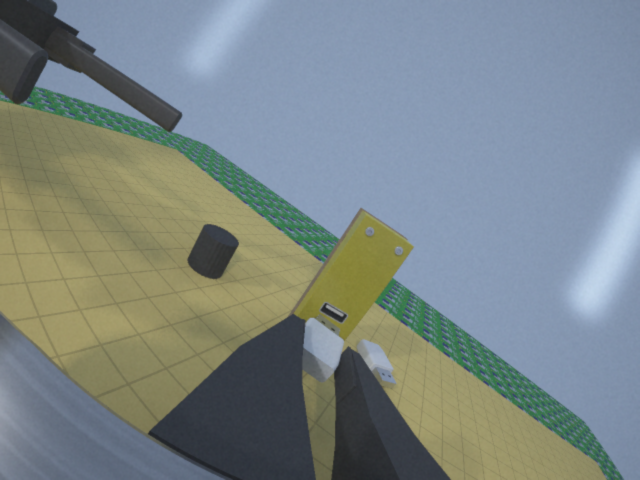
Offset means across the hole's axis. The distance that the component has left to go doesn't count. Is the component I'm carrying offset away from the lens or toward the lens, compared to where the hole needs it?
It's offset away from the lens.
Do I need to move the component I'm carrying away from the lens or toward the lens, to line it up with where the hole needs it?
I need to move it toward the lens.
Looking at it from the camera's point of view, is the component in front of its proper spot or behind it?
behind
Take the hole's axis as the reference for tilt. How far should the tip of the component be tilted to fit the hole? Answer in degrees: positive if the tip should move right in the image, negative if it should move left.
-7.9°
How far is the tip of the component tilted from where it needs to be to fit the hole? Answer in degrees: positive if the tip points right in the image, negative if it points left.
+7.9°
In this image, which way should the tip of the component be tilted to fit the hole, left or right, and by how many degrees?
Left, 7.9 degrees
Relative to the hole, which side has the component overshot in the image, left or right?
Left
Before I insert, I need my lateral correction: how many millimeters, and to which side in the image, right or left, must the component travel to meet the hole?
3.0 mm, right
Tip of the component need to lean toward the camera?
Yes
